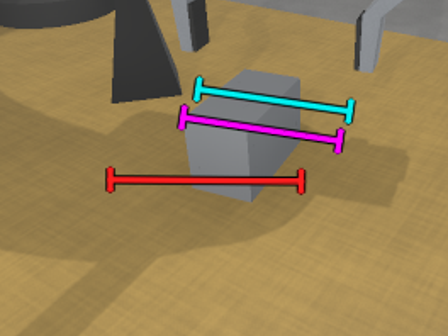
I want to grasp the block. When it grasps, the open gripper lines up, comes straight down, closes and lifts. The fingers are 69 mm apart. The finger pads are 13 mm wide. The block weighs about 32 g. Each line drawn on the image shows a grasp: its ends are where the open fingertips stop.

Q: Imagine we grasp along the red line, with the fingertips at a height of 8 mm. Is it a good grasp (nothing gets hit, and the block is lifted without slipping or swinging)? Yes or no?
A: No
